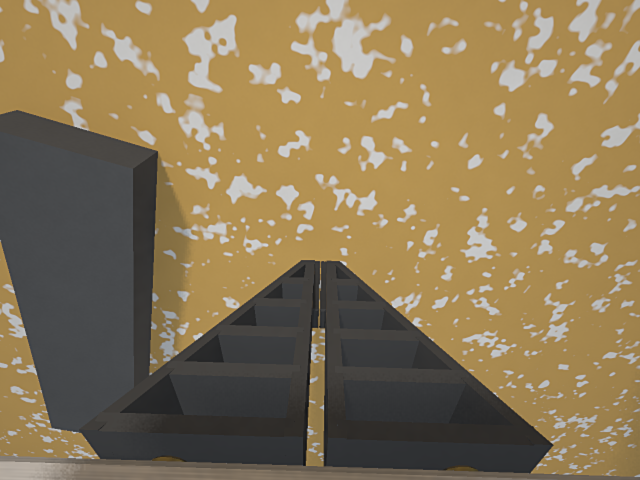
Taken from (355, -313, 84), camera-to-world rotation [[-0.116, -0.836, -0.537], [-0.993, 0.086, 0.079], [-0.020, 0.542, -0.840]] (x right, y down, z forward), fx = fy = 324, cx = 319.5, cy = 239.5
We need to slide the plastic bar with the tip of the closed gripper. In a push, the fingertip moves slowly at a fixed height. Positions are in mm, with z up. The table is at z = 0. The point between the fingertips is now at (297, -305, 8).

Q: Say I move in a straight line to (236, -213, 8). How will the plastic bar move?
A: It slides, and turns clockwise by about 10° (seen from above).
